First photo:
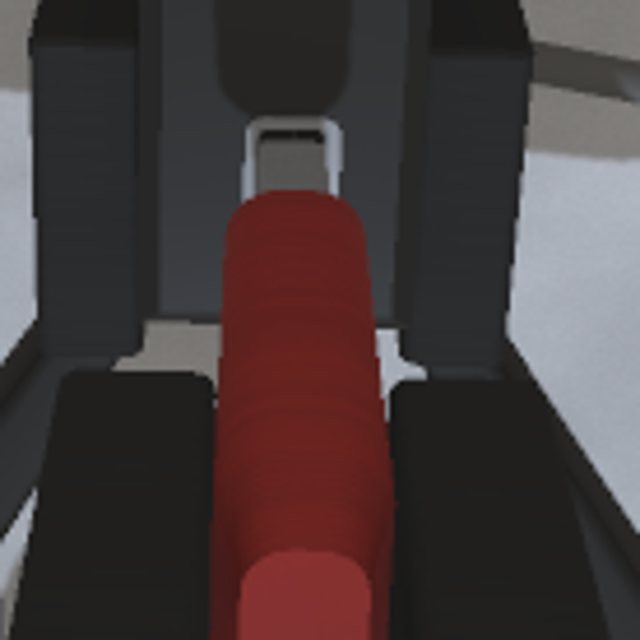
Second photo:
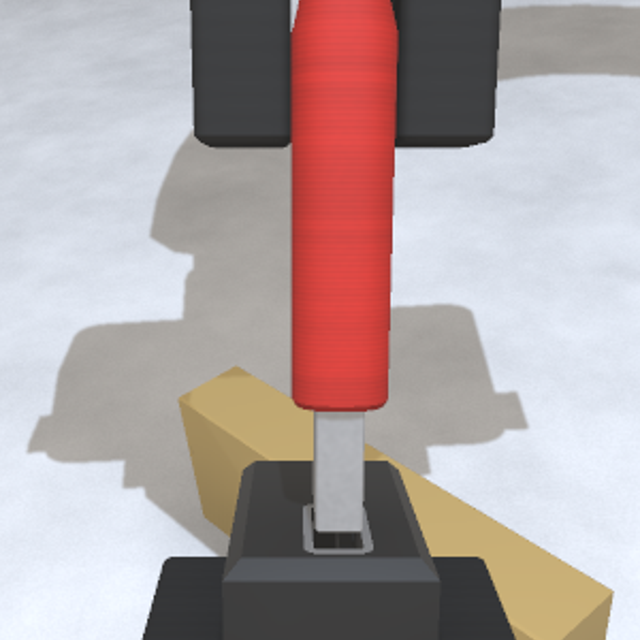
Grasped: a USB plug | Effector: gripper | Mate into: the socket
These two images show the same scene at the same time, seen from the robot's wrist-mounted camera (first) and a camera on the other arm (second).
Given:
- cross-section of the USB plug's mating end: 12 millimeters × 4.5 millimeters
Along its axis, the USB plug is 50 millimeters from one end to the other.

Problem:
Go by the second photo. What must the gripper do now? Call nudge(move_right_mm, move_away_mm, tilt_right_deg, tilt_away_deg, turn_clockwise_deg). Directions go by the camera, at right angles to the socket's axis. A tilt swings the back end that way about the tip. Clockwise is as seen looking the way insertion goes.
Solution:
nudge(0.0, 0.0, 0, 0, 0)
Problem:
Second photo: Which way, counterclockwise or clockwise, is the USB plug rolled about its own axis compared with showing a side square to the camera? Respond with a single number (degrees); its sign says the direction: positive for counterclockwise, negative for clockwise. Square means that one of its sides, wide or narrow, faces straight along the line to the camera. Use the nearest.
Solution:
2.7
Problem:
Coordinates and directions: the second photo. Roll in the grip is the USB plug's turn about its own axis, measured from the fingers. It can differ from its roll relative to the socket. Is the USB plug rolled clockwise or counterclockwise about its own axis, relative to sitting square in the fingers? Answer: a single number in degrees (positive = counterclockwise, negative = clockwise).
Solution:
0.0
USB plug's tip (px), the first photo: (290, 220)
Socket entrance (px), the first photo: (290, 211)
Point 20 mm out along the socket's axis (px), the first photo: (294, 340)
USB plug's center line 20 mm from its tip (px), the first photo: (294, 352)
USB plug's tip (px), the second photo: (336, 512)
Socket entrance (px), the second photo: (336, 527)
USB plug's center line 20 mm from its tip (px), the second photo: (338, 313)
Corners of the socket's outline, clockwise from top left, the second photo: (311, 507), (356, 507), (364, 549), (313, 549)
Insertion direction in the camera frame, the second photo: [0.00, 0.96, 0.27]
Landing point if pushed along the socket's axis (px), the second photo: (336, 527)
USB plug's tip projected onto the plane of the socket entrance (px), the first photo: (290, 211)
